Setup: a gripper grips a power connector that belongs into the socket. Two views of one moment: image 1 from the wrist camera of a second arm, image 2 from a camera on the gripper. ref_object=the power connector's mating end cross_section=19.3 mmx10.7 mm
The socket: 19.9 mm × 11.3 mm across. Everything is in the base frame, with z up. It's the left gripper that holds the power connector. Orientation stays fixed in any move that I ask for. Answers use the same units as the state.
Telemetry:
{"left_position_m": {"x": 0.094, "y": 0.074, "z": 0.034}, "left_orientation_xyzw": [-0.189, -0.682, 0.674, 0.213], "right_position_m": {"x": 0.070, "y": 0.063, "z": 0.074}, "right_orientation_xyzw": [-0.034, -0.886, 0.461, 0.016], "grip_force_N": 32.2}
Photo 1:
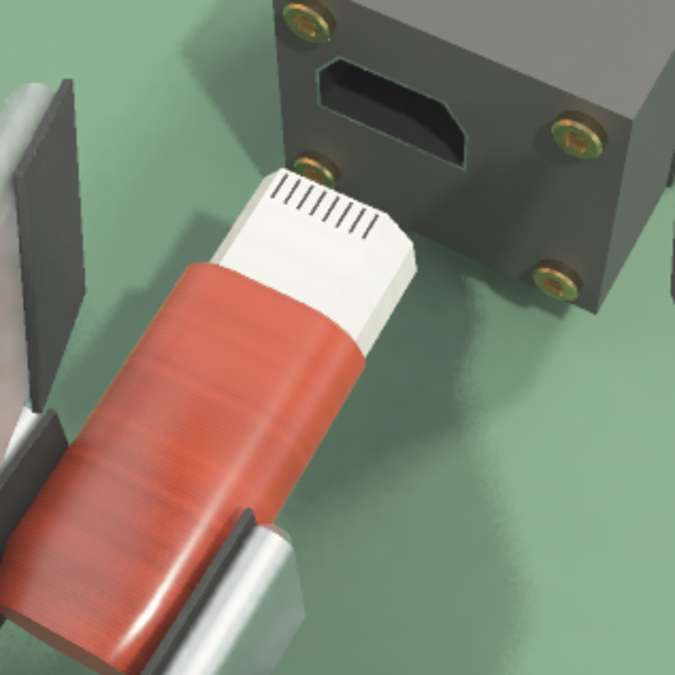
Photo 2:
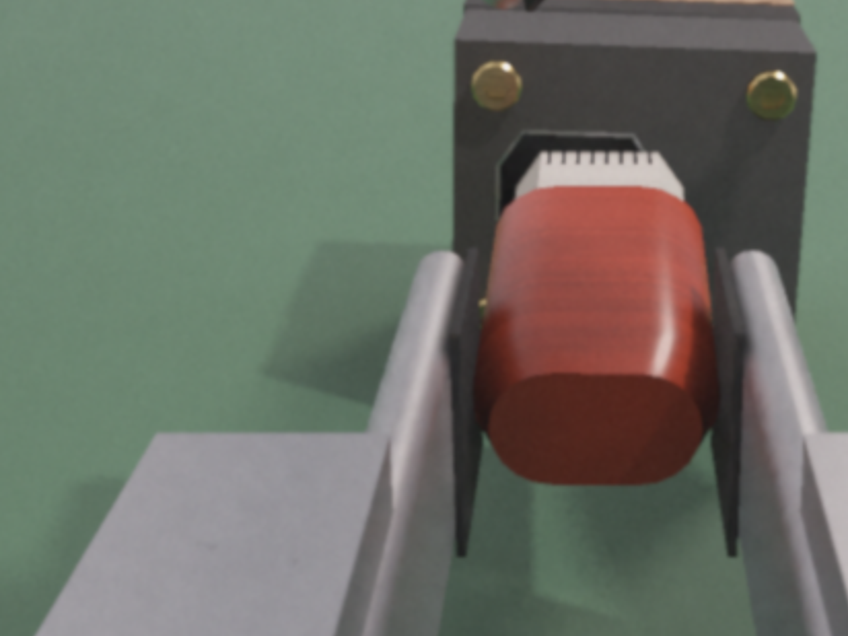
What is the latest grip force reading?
32.2 N
